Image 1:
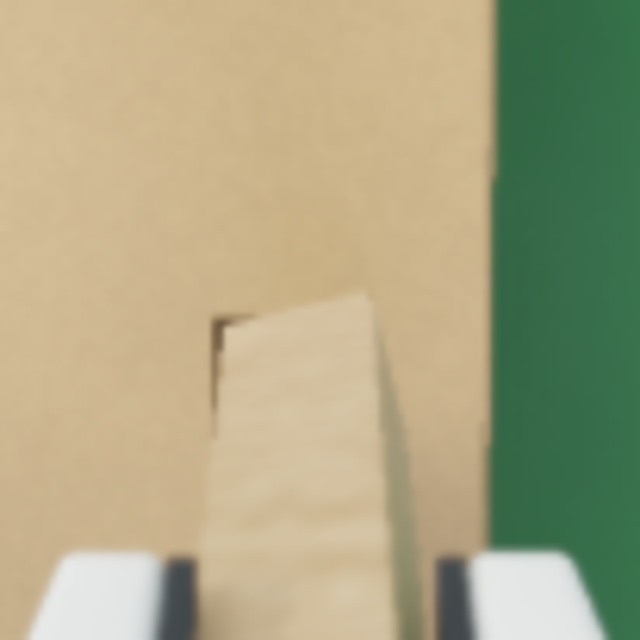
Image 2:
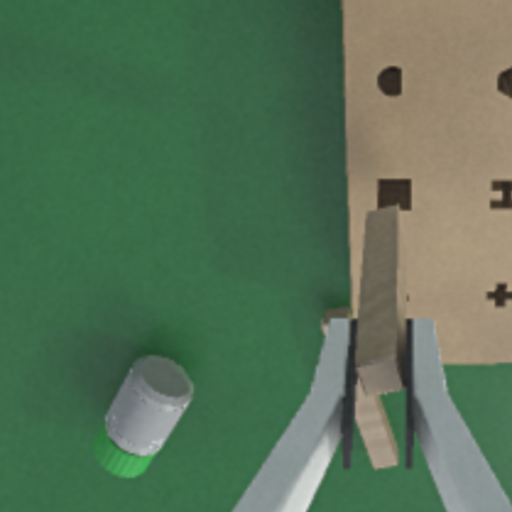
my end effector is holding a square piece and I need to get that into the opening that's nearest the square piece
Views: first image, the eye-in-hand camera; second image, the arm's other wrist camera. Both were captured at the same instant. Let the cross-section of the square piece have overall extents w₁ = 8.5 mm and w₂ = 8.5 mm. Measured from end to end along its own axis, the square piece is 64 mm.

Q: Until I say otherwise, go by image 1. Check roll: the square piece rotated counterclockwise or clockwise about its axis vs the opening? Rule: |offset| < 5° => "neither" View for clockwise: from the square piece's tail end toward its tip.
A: counterclockwise

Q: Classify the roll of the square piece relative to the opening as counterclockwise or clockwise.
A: counterclockwise

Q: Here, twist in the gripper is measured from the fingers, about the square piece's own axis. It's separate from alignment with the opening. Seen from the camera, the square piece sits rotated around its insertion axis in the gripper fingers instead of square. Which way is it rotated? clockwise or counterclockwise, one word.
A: counterclockwise

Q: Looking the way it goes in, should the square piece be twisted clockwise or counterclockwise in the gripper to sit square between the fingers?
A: It should be twisted clockwise in the gripper.

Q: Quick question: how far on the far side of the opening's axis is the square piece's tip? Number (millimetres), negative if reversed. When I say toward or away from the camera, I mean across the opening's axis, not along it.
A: -3.5

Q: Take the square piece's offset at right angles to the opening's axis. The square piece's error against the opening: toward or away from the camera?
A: Toward

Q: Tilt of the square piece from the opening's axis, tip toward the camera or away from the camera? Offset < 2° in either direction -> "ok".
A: ok

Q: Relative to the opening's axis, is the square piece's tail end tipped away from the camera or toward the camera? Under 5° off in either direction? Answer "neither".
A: neither

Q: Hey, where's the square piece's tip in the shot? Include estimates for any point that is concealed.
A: (316, 377)

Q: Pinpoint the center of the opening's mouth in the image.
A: (287, 392)

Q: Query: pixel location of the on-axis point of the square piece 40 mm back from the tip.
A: (316, 607)

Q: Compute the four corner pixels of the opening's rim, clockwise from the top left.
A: (210, 318), (364, 318), (363, 466), (211, 466)

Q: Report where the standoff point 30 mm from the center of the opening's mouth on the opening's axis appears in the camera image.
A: (282, 562)

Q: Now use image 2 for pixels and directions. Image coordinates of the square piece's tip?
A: (386, 221)

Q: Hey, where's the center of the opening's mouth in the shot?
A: (393, 194)

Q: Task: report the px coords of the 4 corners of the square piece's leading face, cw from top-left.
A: (368, 212), (397, 205), (404, 230), (376, 236)

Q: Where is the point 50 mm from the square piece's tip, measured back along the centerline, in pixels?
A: (382, 336)

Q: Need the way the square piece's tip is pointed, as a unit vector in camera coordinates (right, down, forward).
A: [0.00, -0.56, 0.83]

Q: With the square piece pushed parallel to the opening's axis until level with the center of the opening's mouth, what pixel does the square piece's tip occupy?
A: (387, 206)

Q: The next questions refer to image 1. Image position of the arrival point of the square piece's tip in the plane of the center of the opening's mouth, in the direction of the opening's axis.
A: (316, 336)
